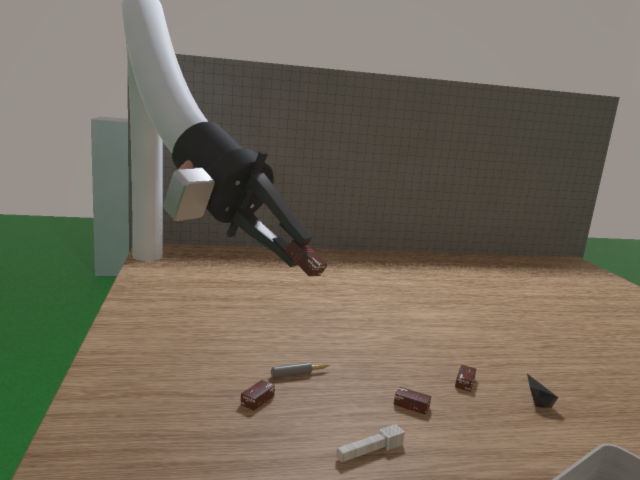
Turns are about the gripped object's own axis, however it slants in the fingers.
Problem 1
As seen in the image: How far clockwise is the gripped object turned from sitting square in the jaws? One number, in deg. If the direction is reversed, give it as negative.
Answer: +11.9

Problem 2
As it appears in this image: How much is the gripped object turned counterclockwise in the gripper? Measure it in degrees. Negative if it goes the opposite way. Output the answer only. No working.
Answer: -11.9
